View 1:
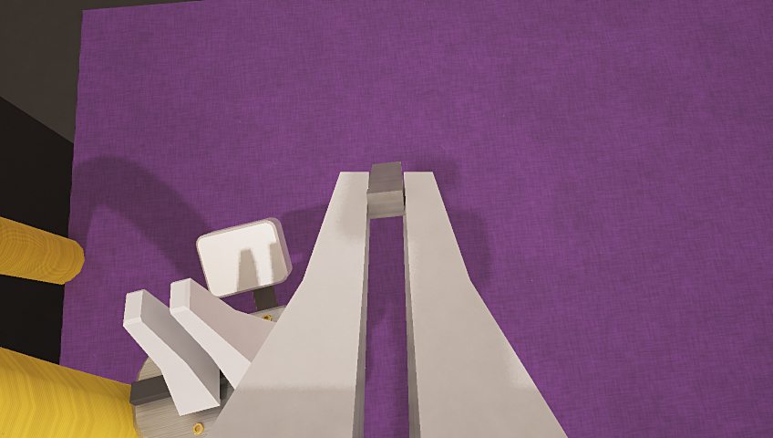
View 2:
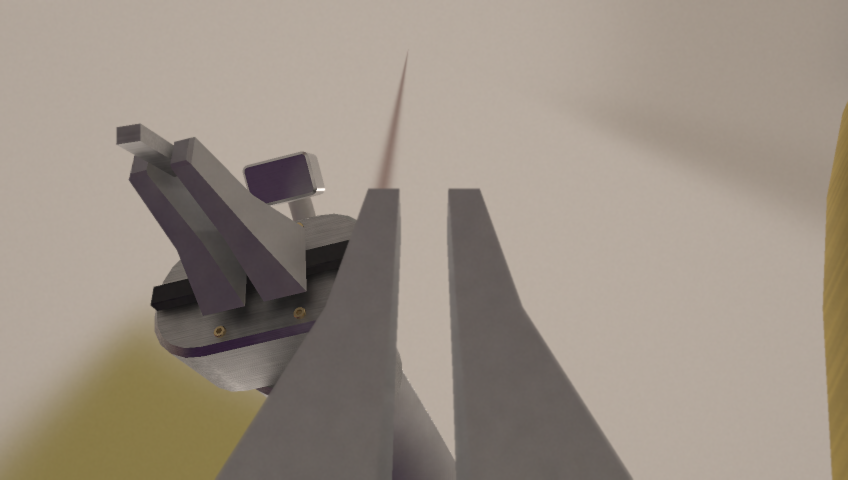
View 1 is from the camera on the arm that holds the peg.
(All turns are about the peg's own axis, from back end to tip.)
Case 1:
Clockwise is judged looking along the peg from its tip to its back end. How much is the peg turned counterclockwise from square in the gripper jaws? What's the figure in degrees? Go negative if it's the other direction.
-6
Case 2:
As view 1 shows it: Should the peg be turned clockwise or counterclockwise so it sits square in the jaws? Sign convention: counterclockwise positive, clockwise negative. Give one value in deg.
-6
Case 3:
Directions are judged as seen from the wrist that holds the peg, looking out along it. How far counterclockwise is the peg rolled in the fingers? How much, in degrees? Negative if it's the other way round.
6
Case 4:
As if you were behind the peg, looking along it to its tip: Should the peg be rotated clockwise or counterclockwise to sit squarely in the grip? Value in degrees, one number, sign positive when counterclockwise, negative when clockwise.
-6
